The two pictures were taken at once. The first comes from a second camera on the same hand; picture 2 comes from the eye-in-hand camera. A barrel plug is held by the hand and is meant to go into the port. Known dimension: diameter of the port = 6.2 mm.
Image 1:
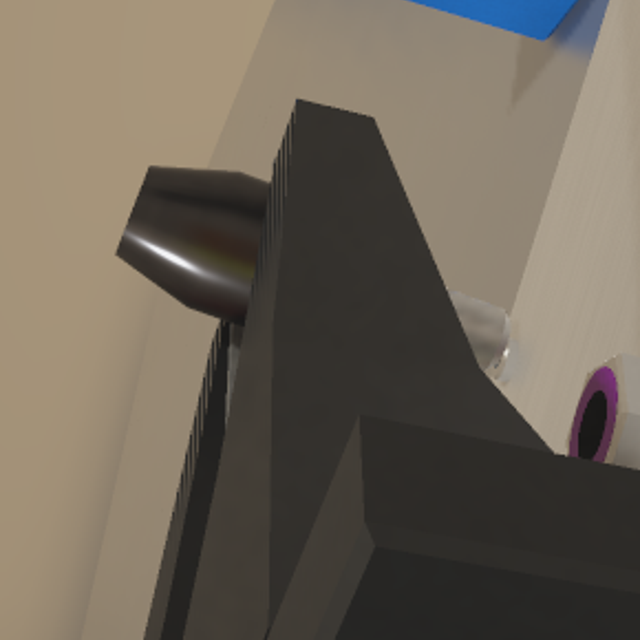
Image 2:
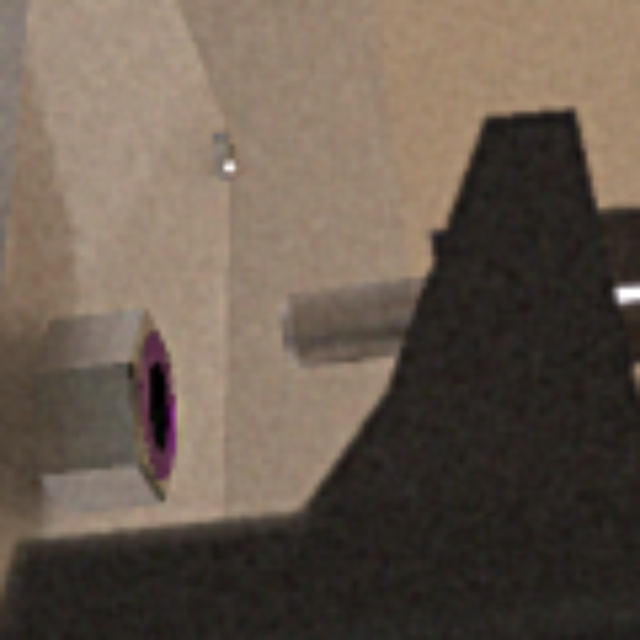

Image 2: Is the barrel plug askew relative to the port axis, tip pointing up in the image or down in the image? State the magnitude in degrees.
Down, 2 deg

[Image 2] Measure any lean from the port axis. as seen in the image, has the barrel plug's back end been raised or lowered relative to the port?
it's been raised.

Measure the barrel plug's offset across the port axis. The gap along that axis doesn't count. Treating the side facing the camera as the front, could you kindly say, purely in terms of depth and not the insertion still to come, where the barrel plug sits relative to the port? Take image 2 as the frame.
Behind it

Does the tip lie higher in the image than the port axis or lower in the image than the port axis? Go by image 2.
Higher

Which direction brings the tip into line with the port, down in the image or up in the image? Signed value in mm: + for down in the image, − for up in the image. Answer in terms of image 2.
4.0

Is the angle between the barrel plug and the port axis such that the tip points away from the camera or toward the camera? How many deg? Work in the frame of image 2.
Toward, 6 deg
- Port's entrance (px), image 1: [592, 427]
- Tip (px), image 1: [502, 343]
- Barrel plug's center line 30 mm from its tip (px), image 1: [165, 221]
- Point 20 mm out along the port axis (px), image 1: [361, 369]
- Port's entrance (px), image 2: [158, 405]
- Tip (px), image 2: [283, 333]
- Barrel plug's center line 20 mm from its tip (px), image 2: [561, 294]
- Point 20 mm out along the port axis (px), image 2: [455, 371]
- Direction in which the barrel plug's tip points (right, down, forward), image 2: [-0.97, 0.12, -0.21]
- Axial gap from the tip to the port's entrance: 7.7 mm
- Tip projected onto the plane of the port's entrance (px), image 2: [173, 345]
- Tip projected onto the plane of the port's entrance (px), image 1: [586, 364]

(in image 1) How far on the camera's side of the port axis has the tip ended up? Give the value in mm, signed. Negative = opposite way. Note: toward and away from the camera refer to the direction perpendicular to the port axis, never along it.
-5.4

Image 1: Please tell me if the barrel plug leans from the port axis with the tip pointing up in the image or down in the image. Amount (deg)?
Down, 5 deg

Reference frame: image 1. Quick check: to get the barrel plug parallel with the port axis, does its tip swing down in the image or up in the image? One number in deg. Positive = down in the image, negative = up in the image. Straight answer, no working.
-5
